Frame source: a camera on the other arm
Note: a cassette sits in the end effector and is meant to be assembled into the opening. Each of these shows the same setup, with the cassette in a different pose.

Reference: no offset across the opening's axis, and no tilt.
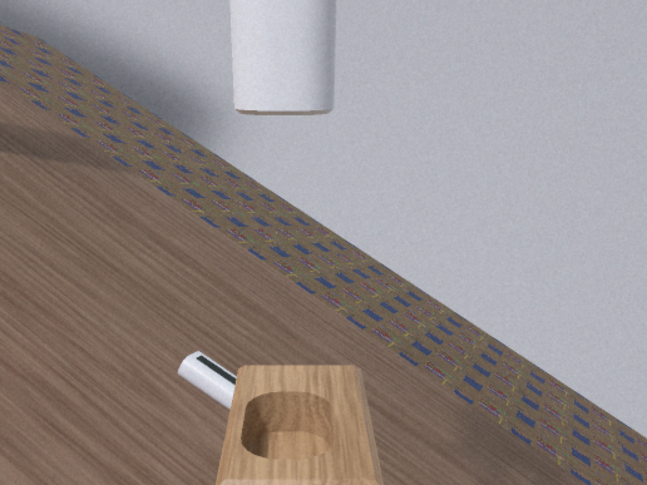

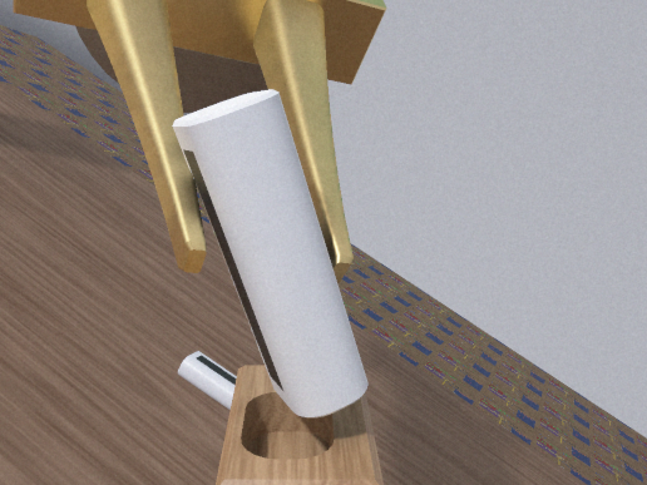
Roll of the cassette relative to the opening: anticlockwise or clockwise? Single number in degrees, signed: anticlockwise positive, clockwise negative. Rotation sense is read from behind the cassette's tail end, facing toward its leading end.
21
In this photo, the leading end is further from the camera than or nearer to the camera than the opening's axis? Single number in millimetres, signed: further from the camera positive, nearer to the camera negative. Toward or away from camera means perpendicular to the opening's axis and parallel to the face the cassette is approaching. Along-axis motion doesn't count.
0.8
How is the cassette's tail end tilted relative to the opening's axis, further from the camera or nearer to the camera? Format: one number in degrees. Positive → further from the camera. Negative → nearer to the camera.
-2
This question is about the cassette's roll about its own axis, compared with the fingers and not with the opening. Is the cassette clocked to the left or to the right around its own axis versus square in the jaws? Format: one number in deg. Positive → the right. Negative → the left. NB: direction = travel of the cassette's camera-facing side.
-2
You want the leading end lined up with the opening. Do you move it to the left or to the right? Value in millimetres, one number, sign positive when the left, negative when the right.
7.0
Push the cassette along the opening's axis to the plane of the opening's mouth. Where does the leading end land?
(318, 420)

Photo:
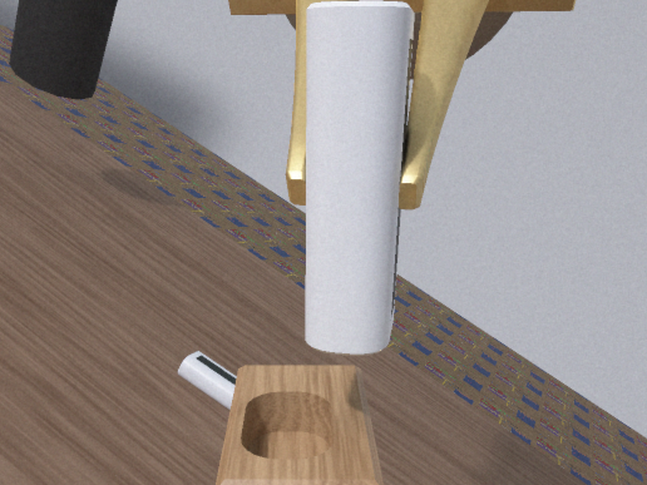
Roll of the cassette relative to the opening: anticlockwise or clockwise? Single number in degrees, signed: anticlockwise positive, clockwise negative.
-11
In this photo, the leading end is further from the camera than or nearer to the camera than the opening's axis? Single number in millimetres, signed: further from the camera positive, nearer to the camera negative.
2.6
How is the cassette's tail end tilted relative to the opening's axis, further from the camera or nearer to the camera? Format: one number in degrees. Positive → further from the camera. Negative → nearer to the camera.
0
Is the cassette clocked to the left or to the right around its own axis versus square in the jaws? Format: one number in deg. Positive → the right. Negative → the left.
0
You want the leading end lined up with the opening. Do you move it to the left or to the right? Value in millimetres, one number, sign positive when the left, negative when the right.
13.5
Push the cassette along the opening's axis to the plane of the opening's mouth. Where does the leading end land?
(347, 417)

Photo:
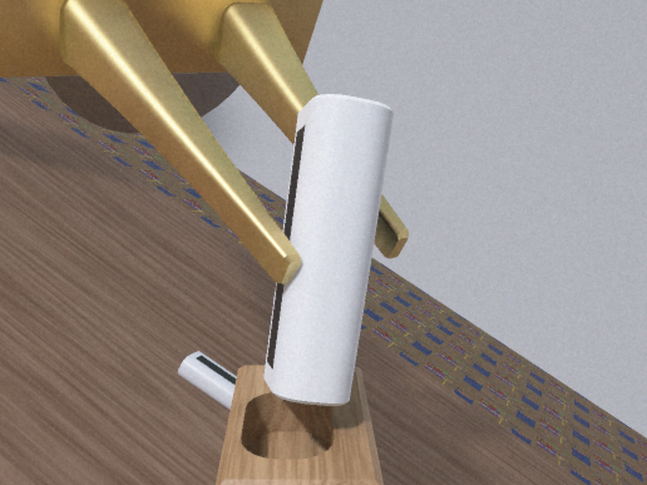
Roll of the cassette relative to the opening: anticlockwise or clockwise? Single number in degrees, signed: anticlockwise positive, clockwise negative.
9
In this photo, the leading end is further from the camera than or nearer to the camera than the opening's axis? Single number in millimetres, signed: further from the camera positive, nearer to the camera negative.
3.1
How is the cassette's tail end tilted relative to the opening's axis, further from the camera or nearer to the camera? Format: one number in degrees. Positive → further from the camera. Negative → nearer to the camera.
16
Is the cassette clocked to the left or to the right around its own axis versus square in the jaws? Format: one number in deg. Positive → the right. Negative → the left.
-26
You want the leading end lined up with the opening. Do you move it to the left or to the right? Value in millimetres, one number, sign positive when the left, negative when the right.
3.7
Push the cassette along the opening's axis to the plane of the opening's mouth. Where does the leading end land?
(304, 415)

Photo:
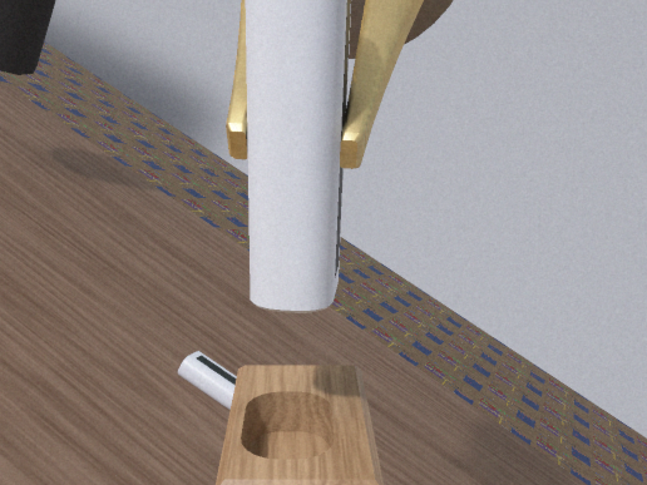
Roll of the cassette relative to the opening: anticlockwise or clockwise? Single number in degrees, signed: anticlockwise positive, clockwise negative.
-8
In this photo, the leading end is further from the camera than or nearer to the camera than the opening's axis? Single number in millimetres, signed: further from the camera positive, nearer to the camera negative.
6.4
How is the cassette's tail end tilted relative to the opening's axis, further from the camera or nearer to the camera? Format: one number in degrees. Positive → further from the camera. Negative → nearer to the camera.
0
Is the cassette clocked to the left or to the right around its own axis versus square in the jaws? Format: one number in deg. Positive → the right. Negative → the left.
0
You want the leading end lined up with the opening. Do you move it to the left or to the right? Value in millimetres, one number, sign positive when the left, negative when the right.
1.9
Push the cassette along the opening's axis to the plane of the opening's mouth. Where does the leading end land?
(296, 408)

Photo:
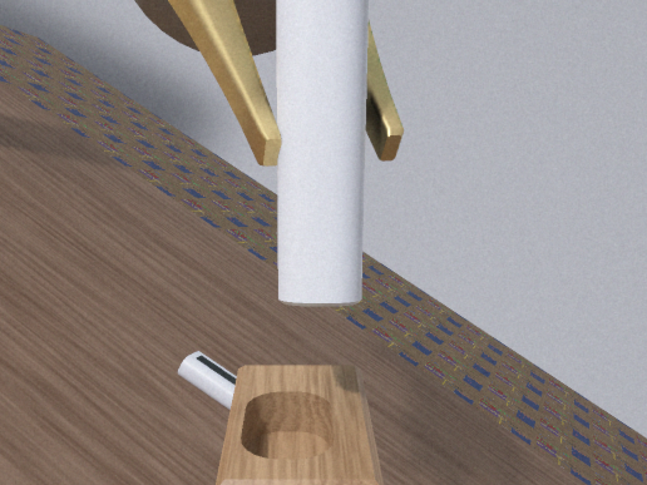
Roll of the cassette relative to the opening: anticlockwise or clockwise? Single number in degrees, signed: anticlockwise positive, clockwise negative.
-3
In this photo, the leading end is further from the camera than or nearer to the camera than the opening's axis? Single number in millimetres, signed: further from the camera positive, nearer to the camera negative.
6.4
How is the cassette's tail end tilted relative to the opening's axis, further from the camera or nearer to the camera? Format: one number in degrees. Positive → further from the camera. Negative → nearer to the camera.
12
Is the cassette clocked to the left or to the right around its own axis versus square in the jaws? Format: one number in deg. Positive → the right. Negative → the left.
-18
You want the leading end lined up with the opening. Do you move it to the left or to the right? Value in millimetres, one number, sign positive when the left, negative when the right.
7.0
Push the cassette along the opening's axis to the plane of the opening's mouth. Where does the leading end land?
(318, 408)

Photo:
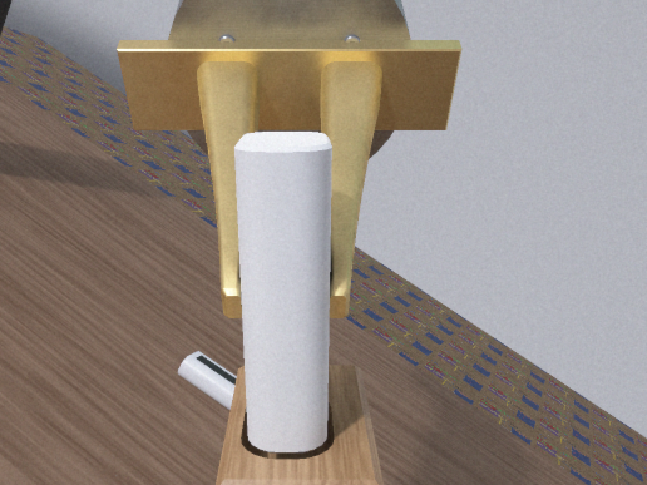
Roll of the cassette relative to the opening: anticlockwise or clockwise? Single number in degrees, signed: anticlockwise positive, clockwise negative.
0
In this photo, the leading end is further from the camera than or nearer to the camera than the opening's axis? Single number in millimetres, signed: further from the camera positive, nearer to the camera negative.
-0.5
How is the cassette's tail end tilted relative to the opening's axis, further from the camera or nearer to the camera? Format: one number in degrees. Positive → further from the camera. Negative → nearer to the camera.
0
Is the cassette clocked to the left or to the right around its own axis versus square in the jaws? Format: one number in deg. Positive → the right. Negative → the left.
0
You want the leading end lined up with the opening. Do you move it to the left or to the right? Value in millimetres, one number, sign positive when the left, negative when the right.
0.0
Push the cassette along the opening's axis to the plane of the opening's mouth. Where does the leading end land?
(288, 423)

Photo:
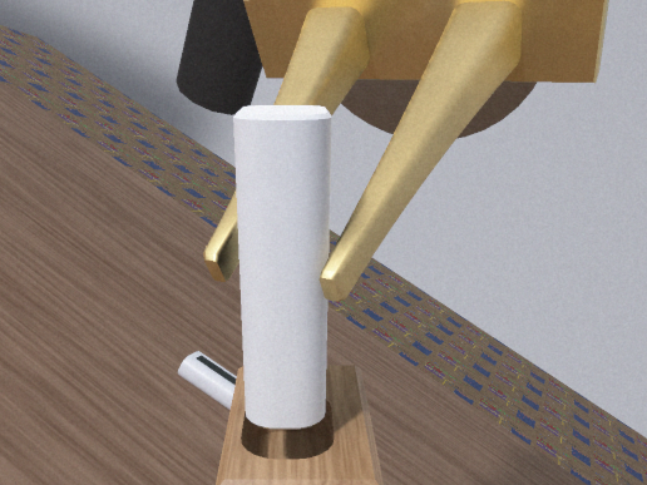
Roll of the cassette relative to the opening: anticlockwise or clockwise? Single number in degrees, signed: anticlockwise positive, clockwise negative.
0
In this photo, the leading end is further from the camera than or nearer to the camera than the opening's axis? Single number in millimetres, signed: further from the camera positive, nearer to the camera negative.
1.2
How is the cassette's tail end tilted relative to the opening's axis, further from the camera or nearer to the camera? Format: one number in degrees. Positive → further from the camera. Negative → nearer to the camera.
0
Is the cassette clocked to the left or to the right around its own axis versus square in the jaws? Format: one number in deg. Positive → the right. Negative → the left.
27
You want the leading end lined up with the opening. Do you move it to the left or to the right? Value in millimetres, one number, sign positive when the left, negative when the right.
-0.4
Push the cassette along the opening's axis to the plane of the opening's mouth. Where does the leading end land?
(286, 419)
